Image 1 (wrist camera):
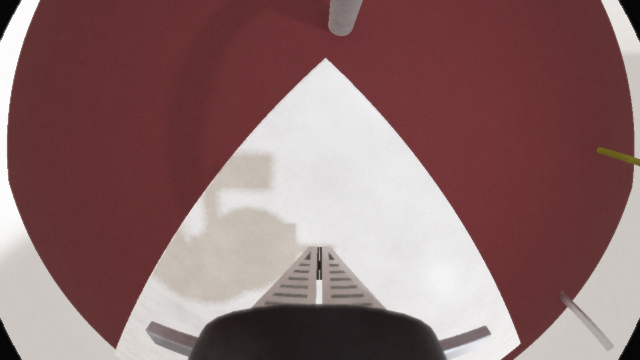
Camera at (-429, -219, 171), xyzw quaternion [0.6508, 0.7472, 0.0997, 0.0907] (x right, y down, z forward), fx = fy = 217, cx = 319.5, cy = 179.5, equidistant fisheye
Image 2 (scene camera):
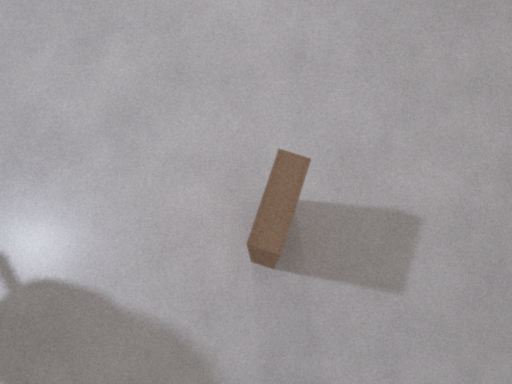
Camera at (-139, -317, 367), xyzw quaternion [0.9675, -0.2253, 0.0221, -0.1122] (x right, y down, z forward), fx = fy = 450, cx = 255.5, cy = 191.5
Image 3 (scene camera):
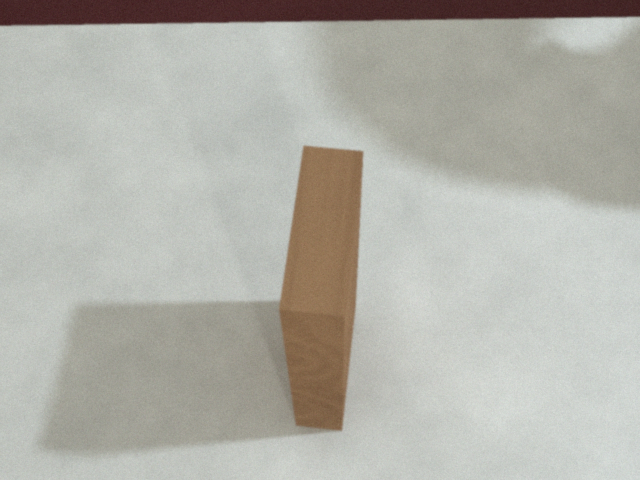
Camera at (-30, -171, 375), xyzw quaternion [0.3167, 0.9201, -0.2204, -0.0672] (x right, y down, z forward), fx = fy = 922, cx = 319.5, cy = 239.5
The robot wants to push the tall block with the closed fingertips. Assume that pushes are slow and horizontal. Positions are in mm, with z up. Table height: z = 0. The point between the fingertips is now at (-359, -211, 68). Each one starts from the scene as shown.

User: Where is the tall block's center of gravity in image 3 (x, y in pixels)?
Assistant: (325, 306)

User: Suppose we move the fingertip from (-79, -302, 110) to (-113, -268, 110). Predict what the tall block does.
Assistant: It starts to tip over.

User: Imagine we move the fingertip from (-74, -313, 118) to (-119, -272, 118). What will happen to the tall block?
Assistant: It starts to tip over.
